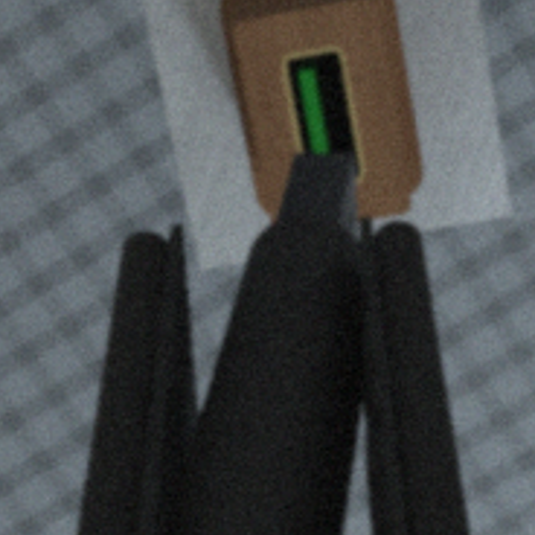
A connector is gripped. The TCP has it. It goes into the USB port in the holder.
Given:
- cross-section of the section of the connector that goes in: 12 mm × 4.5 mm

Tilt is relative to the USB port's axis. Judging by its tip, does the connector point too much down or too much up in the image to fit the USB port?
up
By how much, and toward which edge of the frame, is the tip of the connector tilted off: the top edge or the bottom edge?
11° toward the top edge
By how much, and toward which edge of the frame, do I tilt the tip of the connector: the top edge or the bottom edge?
11° toward the bottom edge
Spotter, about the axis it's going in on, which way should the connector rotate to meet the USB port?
Counterclockwise
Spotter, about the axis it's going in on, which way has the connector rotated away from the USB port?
Clockwise
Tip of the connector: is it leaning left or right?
Right.
